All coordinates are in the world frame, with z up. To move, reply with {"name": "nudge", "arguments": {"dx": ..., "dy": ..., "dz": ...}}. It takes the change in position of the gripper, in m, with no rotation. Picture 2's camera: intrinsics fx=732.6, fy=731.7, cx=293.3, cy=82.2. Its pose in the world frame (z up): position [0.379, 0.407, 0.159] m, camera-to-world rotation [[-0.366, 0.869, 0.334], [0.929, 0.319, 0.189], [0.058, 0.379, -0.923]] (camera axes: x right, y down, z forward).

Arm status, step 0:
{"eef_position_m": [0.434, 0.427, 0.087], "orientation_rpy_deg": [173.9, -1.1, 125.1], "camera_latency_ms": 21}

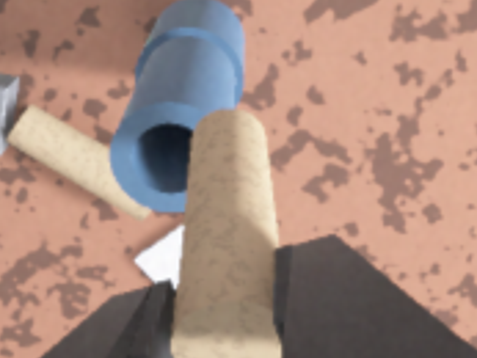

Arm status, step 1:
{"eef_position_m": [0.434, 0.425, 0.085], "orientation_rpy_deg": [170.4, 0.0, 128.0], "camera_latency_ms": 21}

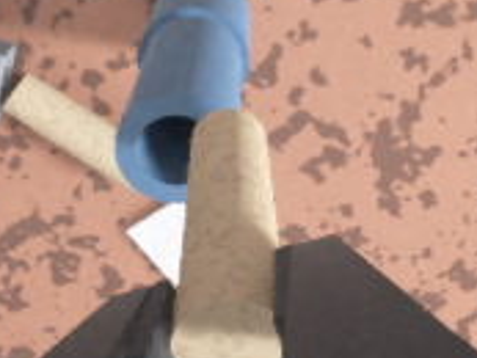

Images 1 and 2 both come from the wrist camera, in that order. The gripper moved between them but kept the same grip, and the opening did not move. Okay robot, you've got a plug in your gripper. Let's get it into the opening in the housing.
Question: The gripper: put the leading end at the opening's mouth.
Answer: {"name": "nudge", "arguments": {"dx": 0.007, "dy": -0.007, "dz": -0.005}}

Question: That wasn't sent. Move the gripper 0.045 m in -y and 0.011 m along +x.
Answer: {"name": "nudge", "arguments": {"dx": 0.011, "dy": -0.045, "dz": 0.000}}

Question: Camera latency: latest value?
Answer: 21 ms
